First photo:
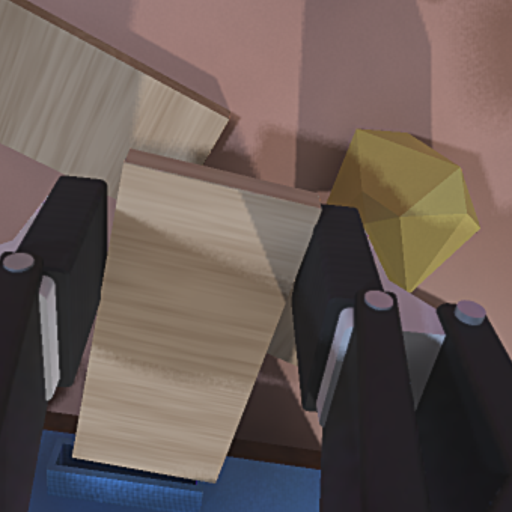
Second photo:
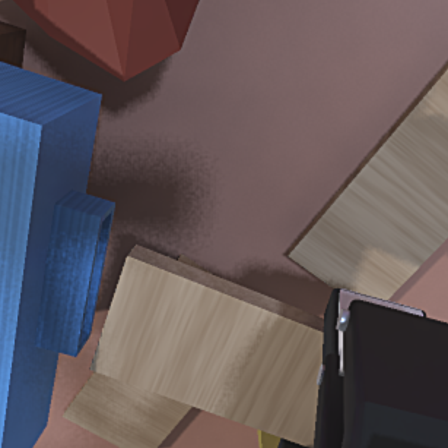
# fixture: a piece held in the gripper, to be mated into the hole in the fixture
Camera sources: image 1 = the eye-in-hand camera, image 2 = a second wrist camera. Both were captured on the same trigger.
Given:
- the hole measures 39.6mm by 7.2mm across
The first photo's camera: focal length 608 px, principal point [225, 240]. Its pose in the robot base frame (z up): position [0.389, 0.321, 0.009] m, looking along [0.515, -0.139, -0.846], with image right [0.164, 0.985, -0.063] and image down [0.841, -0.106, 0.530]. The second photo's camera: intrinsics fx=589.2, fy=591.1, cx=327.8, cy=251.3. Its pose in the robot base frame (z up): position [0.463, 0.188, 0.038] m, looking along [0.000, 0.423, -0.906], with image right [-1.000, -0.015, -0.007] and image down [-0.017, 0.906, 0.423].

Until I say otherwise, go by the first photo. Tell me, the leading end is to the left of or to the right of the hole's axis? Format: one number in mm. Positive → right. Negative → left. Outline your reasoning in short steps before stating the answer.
Leading end at [146, 460], hole at [128, 464]
Gap along the axis ≈ 6.2 mm
Pushed straight in, it lands at [144, 474]
Its miss has a component of 16.8 px right
Scale that way ≈ 3.59 px/mm
Offset = 16.8 / 3.59 = 4.7 mm
Answer: 4.7
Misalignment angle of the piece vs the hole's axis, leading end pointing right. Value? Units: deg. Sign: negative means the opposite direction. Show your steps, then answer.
Leading end at [146, 460]
50 mm back along its center line: [184, 325]
If it were straight, that would be at [161, 320]
The difference has a component of 22.7 px right
At about 4.37 px/mm, that's 22.7 / 4.37 = 5.2 mm
Its rear end leans asin(5.2 / 50) = 6° that way, so its leading end points left
Answer: -6
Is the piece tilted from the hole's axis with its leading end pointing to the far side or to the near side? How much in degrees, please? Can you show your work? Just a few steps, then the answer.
If it were straight, the piece would be seen about 37° from end-on
It's seen about 37° from end-on
Its rear end leans 37 - 37 = 0°
Answer: 0 degrees
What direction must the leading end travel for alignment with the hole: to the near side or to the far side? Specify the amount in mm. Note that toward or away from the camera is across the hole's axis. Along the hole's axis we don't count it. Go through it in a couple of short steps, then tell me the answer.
The first photo: leading end at [146, 460], hole at [128, 464]
The second photo: leading end at [111, 308], hole at [95, 281]
Let g be the gap along the axis, d the offset away from the first photo's camera, and s the offset to the right in the first photo
s ≈ 4.7 mm
In the first photo it looks 1.0 mm out along the axis: 0.6 g + 0.8 d - 0.02 s = 1.0
In the second photo it looks 6.1 mm out along the axis: 0.98 g + 0.17 d + 0.14 s = 6.1
Solving: g = 6.1 mm, d = -3.2 mm
Answer: far side, 3.2 mm
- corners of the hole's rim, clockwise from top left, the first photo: [62, 443], [199, 463], [197, 485], [55, 464]
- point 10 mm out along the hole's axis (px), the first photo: [130, 440]
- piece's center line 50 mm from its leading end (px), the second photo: [283, 373]
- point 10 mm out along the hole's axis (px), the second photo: [132, 292]
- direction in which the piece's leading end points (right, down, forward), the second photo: [-0.91, -0.38, -0.17]
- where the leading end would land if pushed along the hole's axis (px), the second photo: [88, 302]
